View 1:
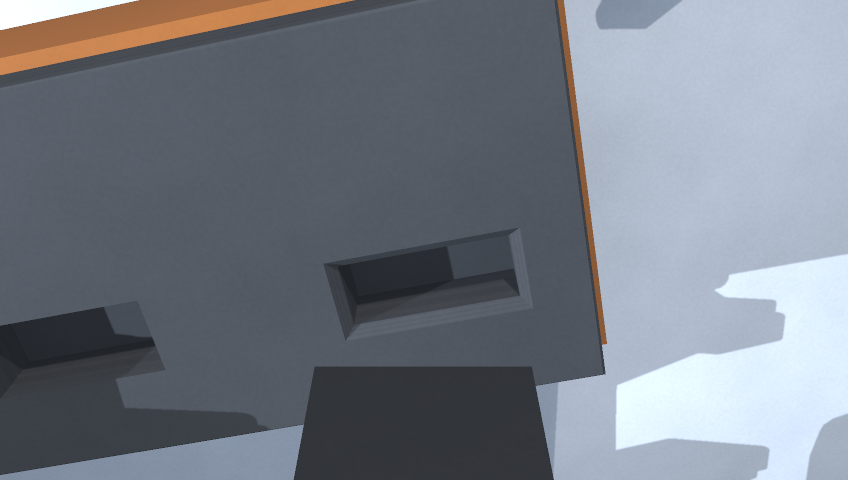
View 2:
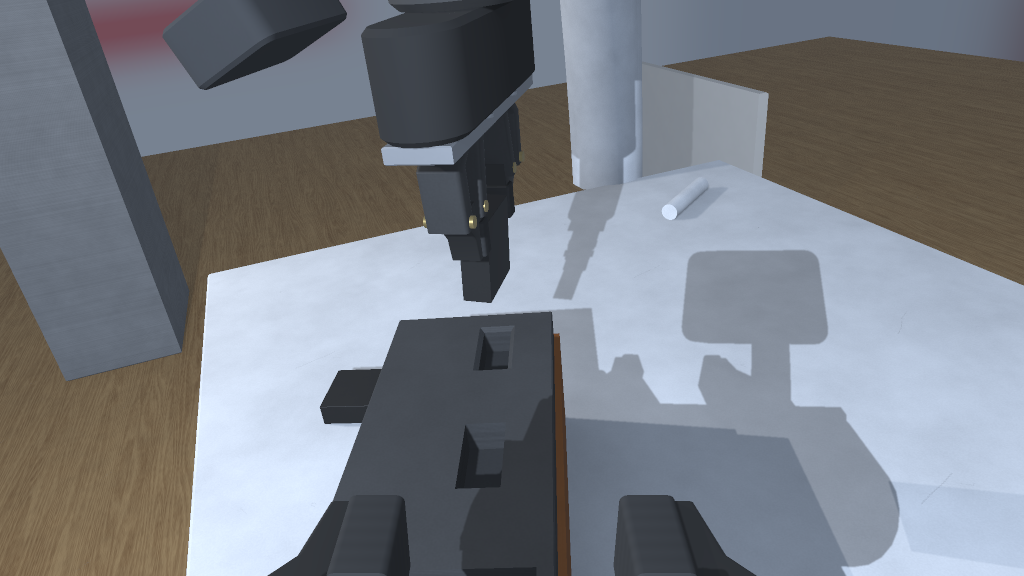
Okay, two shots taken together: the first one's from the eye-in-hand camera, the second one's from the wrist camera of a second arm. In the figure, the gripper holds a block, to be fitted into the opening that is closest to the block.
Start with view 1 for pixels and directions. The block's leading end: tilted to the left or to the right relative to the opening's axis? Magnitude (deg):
0°
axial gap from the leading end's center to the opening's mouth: 32.8 mm
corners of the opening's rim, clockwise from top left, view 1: (336, 271), (510, 239), (521, 300), (353, 330)
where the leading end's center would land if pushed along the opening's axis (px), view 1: (423, 289)
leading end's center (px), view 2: (487, 284)
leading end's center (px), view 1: (423, 398)
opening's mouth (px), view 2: (494, 346)
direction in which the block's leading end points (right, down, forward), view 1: [0.00, -0.48, 0.88]
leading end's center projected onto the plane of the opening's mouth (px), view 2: (495, 348)
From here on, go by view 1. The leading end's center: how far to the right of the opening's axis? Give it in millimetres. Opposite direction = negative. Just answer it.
-1.2
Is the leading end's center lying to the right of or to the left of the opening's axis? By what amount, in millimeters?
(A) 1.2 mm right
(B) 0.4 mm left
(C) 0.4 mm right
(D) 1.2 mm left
D
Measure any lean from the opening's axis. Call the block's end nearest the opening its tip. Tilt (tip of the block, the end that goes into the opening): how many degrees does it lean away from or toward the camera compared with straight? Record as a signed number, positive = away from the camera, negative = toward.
-3°
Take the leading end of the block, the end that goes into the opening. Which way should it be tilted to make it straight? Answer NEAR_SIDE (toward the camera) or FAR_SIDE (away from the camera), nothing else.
FAR_SIDE
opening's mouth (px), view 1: (429, 286)
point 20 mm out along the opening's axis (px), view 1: (430, 346)
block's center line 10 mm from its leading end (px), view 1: (423, 446)
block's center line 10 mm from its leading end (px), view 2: (486, 263)
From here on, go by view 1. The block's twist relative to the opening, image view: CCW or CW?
CW
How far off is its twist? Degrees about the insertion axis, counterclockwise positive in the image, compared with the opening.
-12
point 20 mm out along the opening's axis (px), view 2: (490, 308)
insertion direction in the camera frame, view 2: [0.09, 0.88, 0.47]
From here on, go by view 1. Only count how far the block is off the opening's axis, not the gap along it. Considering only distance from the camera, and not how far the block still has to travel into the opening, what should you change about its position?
Move it closer to the camera
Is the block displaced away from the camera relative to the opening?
Yes
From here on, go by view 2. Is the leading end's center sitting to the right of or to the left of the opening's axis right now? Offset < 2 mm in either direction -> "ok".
ok
